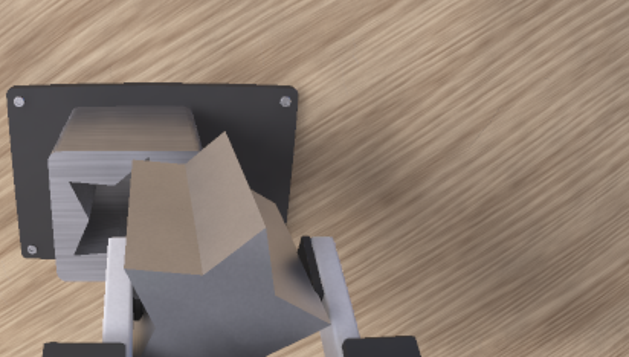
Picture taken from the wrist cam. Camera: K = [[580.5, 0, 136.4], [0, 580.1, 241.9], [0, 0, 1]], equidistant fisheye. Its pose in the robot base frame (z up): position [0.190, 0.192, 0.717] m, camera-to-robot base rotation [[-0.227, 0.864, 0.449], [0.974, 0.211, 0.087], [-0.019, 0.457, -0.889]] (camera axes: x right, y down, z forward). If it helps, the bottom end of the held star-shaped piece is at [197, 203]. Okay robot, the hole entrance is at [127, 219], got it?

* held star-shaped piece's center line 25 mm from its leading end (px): [205, 243]
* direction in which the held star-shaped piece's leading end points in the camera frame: [0.02, -0.46, 0.89]
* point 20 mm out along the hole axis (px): [125, 248]
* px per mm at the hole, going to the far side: 2.8
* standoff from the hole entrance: 21 mm
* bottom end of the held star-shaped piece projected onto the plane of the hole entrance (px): [192, 177]
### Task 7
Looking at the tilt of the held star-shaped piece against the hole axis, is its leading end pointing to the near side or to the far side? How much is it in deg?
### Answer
0.0 degrees
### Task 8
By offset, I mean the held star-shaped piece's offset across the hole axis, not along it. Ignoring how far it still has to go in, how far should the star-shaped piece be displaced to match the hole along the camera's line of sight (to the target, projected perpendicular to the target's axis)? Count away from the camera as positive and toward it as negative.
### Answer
+14 mm
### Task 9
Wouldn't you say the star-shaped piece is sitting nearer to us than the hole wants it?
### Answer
Yes
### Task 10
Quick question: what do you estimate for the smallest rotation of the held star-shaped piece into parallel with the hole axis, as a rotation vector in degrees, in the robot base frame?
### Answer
[0, 0, 0]
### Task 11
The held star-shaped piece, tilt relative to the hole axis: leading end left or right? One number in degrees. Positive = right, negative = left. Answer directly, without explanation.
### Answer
0.0
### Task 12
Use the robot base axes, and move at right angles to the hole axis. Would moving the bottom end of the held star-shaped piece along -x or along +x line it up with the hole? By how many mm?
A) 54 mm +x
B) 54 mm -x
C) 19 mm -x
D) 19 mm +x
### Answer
D
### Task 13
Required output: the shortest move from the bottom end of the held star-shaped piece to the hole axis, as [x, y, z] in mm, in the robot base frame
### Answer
[19.3, -16.8, 0.0]
